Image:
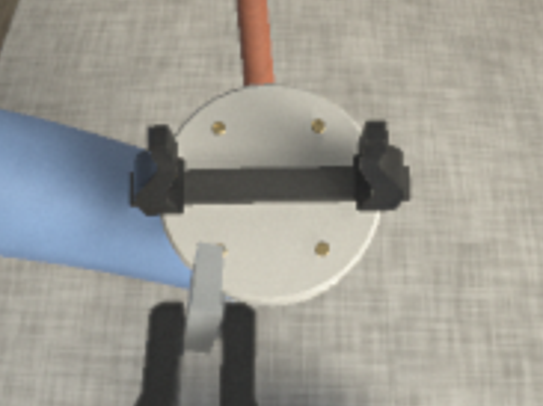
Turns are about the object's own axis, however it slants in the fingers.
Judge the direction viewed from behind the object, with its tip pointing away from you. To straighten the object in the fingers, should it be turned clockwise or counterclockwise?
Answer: Counterclockwise
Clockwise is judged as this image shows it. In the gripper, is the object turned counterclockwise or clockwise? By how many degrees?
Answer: 12 degrees clockwise
